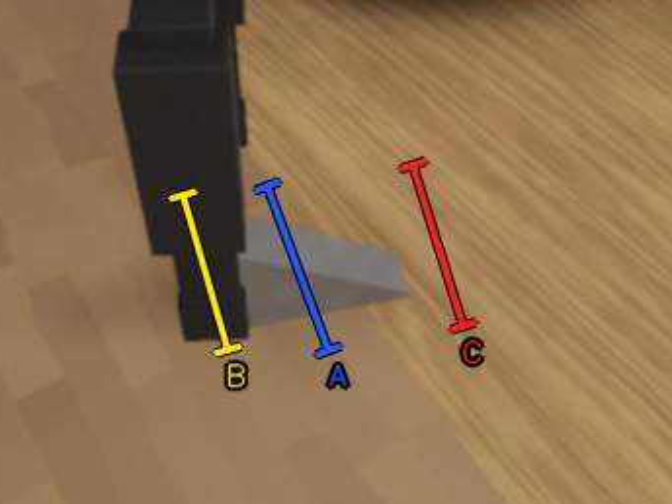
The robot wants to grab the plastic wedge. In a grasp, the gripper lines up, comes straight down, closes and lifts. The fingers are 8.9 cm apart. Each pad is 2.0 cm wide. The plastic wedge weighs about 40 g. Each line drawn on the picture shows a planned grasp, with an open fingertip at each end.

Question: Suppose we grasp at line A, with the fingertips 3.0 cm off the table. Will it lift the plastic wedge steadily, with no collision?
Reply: Yes
